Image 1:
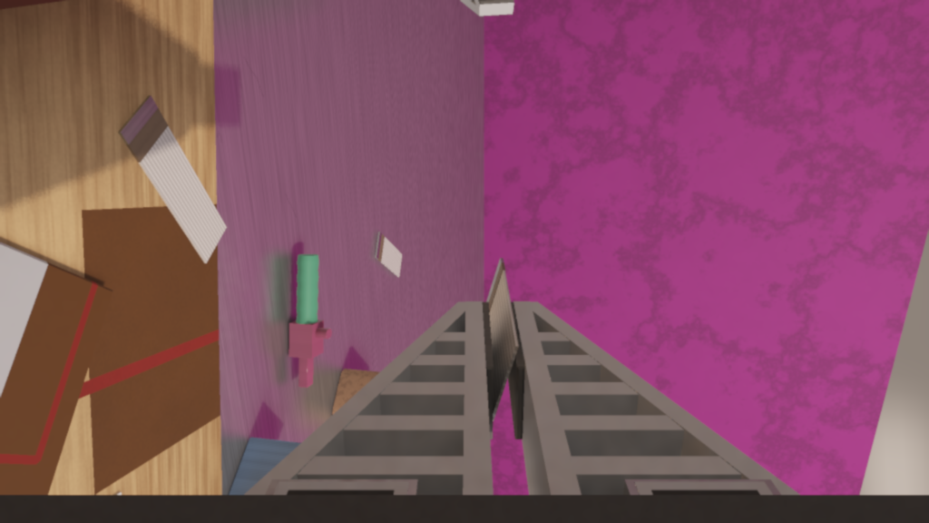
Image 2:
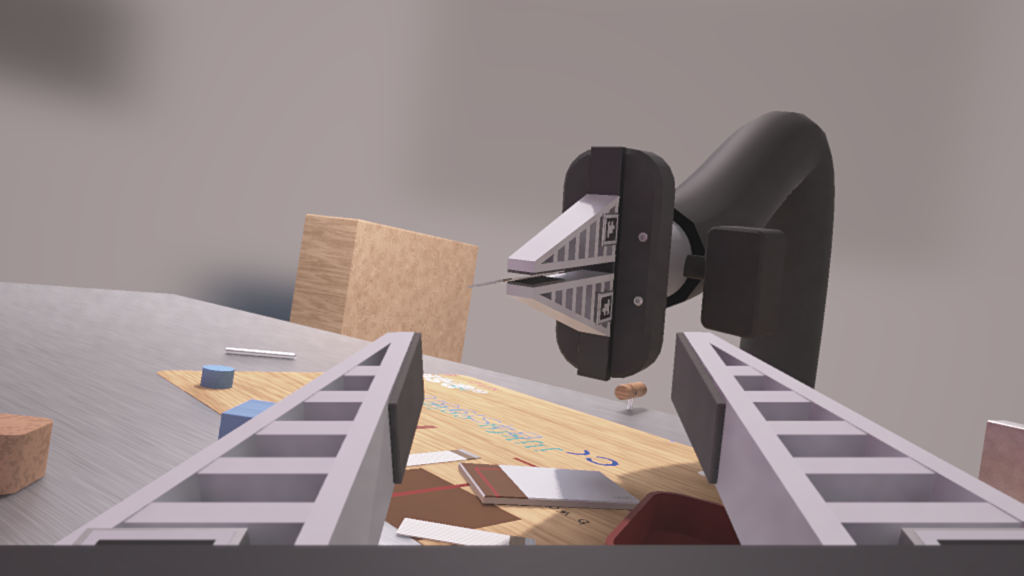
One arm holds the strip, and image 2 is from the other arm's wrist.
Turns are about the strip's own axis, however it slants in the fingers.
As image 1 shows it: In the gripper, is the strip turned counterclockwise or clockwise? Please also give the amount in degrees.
16° clockwise
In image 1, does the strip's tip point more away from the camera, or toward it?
away
